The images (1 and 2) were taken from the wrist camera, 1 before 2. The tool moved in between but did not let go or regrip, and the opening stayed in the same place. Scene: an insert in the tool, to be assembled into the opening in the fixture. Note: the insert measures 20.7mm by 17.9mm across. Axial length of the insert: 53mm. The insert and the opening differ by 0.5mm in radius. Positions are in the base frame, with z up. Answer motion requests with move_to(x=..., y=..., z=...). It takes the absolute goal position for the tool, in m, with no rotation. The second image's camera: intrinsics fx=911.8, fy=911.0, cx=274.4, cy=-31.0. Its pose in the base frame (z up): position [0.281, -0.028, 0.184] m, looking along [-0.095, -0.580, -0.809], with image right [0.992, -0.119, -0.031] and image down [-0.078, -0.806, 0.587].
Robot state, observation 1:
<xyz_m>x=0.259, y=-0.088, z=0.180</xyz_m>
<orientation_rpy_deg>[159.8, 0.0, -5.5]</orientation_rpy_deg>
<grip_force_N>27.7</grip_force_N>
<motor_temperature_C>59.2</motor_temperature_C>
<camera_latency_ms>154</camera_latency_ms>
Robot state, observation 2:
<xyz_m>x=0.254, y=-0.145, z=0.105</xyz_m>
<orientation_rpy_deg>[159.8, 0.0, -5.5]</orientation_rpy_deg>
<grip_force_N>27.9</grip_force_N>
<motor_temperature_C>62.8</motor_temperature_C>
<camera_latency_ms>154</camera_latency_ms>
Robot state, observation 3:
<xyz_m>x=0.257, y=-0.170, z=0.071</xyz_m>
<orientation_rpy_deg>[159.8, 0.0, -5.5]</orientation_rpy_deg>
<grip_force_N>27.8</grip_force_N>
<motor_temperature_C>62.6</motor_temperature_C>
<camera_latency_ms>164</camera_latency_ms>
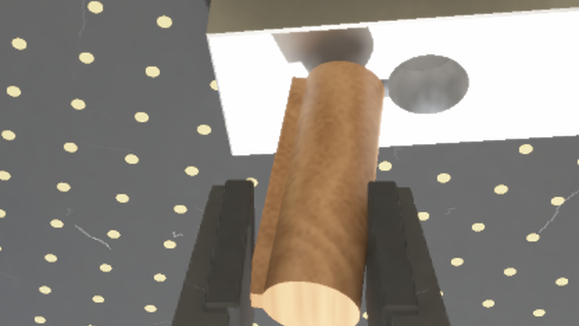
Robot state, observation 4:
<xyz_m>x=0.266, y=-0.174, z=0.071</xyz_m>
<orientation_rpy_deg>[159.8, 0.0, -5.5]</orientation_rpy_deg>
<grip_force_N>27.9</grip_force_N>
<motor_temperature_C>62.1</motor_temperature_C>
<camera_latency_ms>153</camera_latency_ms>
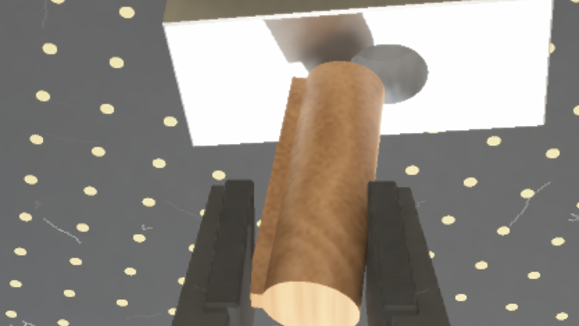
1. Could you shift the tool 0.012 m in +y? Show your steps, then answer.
Now at x=0.266, y=-0.174, z=0.071
Move by x=0.000, y=0.012, z=0.000
x: 0.266 + 0.000 = 0.266
y: -0.174 + 0.012 = -0.162
z: 0.071 + 0.000 = 0.071
Final answer: move_to(x=0.266, y=-0.162, z=0.071)

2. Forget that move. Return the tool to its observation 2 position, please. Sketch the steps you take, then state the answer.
Now at x=0.266, y=-0.174, z=0.071
Move by x=-0.012, y=0.029, z=0.034
x: 0.266 - 0.012 = 0.254
y: -0.174 + 0.029 = -0.145
z: 0.071 + 0.034 = 0.105
Final answer: move_to(x=0.254, y=-0.145, z=0.105)
